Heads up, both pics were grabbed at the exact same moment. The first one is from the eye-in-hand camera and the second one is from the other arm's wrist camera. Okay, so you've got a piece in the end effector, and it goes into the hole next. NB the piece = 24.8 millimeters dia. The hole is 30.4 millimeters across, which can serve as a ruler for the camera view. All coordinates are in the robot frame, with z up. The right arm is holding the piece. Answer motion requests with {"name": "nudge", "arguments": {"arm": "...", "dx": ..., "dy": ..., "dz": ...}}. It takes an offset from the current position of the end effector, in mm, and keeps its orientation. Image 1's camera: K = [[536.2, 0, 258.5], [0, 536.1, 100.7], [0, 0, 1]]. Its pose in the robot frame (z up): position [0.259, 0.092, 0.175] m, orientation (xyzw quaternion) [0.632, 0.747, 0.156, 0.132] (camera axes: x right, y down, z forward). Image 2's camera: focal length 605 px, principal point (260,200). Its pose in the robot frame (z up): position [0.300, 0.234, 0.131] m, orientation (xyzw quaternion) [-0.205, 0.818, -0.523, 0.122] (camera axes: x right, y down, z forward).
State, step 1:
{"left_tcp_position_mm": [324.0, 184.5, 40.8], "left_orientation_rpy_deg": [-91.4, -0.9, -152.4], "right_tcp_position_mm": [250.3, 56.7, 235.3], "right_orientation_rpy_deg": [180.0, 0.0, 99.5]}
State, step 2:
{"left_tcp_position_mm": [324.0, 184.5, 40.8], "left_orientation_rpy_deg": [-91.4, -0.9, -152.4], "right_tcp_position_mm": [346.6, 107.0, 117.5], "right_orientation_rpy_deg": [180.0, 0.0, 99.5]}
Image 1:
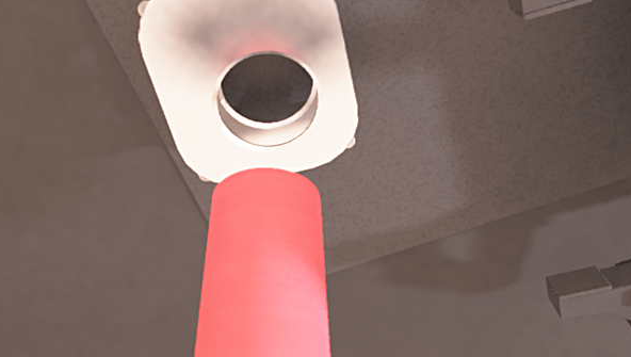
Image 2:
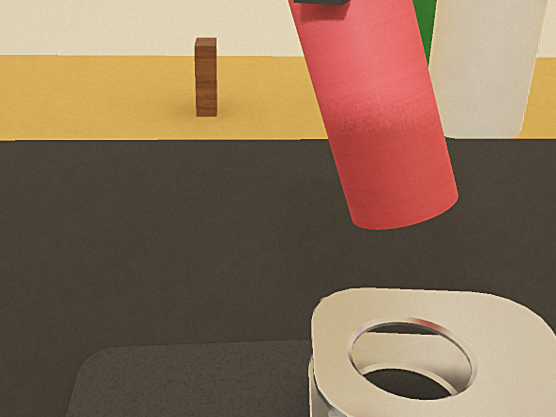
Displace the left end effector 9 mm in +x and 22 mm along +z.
{"name": "nudge", "arguments": {"arm": "left", "dx": 9.0, "dy": 0.0, "dz": 22.0}}
